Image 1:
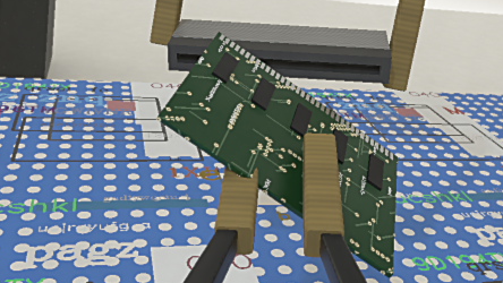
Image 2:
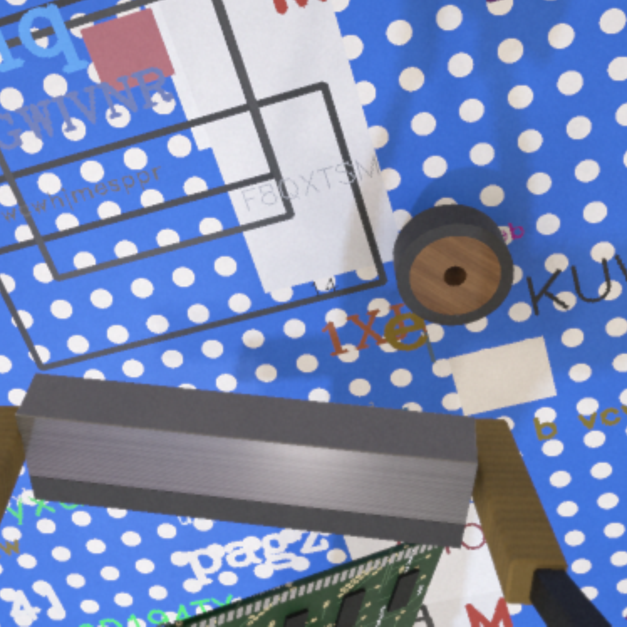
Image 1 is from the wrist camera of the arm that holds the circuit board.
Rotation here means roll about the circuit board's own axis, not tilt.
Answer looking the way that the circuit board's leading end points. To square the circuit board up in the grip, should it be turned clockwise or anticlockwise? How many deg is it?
anticlockwise, 32°
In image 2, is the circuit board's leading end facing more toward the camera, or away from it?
toward
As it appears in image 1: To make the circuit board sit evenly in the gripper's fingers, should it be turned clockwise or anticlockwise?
anticlockwise
